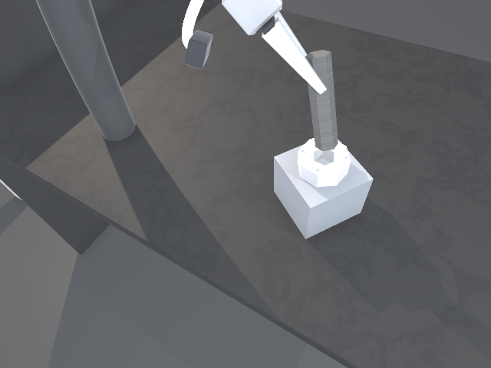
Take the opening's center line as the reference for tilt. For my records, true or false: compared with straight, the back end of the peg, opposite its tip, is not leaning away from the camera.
False
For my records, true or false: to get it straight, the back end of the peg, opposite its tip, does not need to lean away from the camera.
True
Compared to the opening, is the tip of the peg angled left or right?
Right.
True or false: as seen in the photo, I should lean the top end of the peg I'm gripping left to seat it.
False
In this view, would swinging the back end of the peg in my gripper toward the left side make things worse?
Yes
